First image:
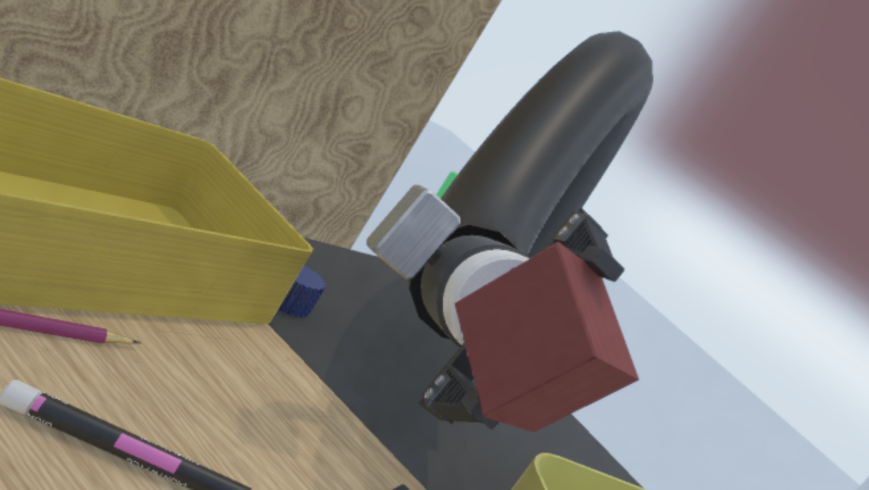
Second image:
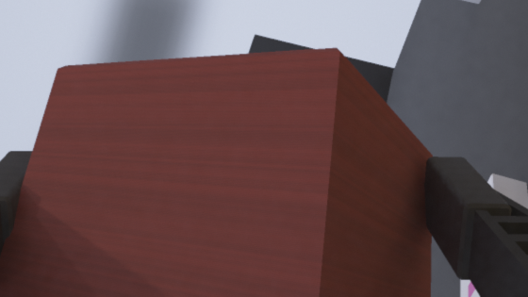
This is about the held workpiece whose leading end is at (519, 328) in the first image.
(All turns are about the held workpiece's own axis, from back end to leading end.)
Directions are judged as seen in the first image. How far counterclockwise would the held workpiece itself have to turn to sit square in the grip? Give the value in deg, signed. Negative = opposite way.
+30
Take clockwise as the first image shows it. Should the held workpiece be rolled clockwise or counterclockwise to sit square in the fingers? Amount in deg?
counterclockwise, 30°
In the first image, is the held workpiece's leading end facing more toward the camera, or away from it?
toward
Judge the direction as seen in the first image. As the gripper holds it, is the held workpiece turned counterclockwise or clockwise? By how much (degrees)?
clockwise, 30°
